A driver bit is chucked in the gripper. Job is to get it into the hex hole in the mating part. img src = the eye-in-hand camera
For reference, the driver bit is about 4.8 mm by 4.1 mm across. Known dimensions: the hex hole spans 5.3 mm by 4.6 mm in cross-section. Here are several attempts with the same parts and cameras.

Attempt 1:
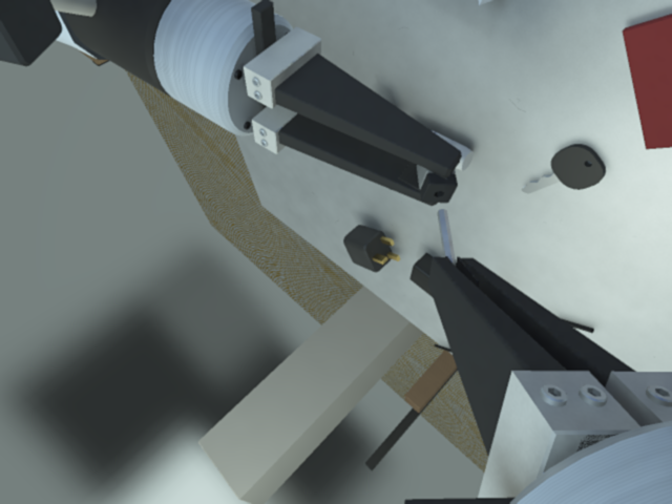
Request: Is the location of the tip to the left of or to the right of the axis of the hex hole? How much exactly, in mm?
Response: 0.0 mm
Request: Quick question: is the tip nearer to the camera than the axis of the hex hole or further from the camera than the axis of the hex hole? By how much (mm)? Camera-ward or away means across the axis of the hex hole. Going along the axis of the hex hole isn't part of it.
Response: 0.0 mm
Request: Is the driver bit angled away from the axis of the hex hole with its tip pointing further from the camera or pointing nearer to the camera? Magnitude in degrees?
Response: 0 deg
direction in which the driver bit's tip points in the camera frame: [-0.01, -0.88, 0.48]

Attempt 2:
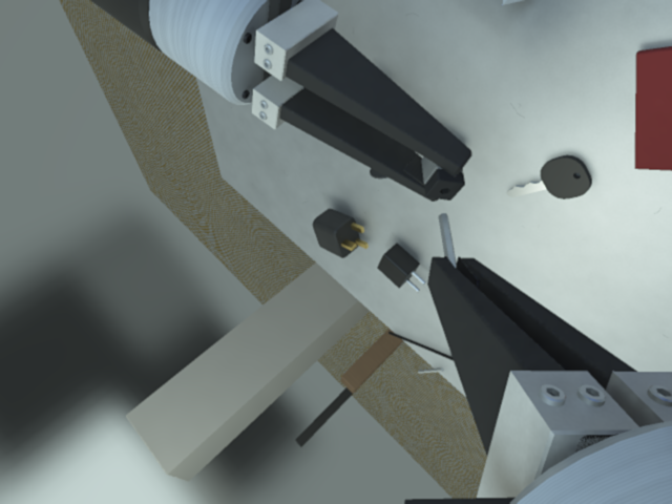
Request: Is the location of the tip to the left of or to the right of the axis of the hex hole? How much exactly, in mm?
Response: left, 2.4 mm
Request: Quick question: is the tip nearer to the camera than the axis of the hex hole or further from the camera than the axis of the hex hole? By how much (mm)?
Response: further, 3.8 mm
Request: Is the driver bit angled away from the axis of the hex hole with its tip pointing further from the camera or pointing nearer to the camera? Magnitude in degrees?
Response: further, 10 deg
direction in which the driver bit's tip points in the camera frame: [0.02, -0.81, 0.59]
